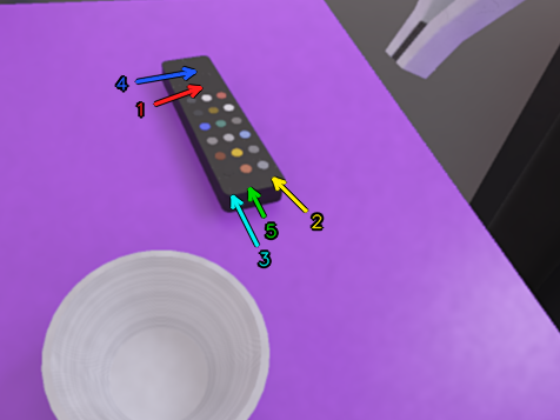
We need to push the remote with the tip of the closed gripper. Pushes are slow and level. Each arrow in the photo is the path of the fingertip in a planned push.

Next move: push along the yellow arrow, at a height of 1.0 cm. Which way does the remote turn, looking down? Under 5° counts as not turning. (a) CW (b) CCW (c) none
c
